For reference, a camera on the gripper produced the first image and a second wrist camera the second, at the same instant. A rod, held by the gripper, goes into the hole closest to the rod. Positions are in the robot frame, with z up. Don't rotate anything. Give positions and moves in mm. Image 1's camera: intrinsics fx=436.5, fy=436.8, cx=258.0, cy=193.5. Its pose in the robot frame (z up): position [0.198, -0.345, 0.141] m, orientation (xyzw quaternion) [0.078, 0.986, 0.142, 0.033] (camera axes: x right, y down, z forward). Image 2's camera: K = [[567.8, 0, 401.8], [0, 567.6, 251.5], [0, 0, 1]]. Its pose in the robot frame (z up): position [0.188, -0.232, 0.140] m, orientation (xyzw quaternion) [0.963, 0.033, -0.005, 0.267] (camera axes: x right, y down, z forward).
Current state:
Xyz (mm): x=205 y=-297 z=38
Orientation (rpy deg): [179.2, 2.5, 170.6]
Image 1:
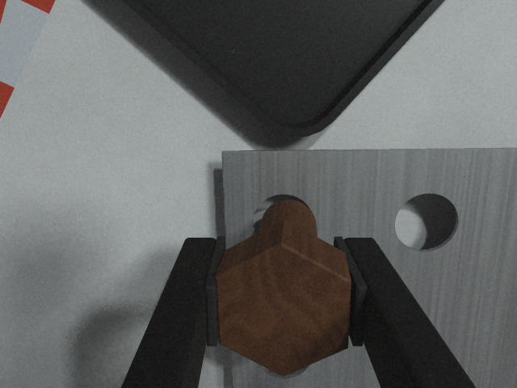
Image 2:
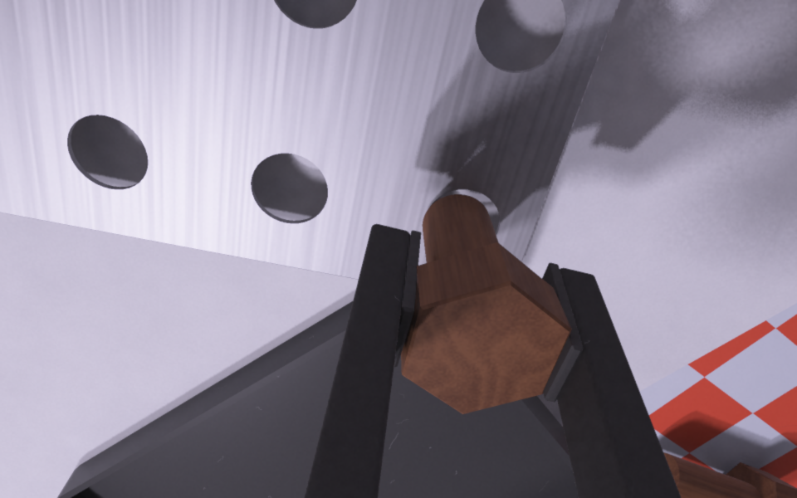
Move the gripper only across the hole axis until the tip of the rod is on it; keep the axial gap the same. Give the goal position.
x=207 y=-297 z=38
